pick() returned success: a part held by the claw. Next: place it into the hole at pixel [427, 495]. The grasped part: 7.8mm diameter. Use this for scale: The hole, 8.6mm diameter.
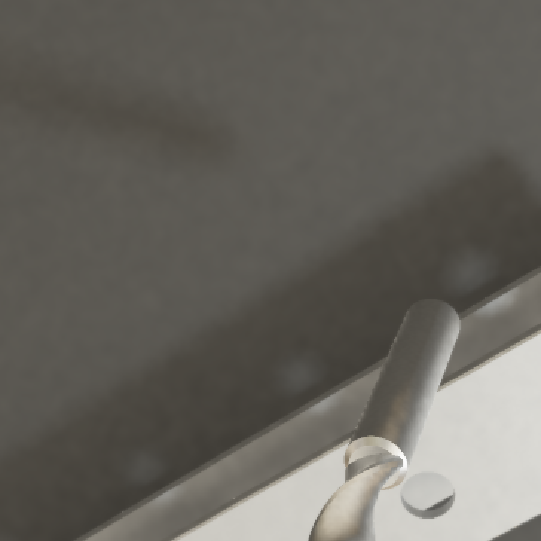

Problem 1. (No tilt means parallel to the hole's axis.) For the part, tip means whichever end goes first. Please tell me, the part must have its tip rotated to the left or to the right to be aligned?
To the left.

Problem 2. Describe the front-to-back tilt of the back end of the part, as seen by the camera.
Leaning away from the camera

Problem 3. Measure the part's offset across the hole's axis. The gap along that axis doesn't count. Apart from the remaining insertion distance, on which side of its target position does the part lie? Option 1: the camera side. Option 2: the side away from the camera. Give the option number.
1

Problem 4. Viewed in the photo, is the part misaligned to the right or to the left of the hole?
Right

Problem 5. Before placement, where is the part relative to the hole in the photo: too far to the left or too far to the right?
It's too far to the right.

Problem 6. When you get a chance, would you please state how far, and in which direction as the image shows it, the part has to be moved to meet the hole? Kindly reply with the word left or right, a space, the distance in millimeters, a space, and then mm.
left 2.6 mm
